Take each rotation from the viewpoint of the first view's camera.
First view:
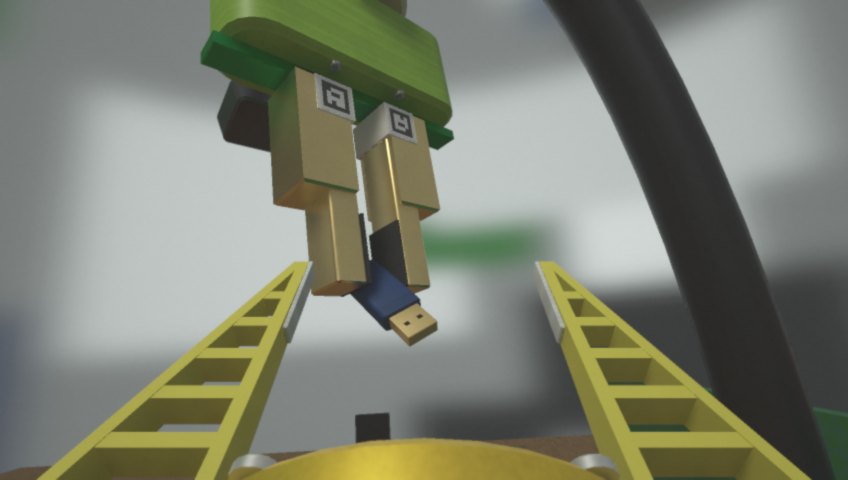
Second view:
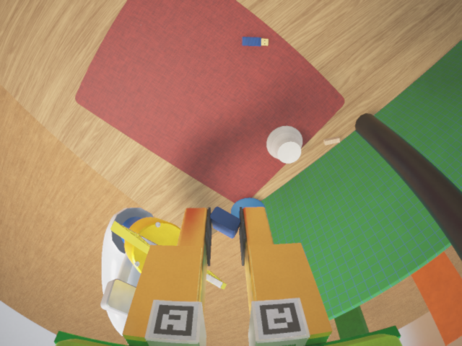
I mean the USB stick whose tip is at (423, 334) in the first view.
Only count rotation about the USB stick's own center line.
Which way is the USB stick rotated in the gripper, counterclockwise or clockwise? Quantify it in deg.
31° counterclockwise
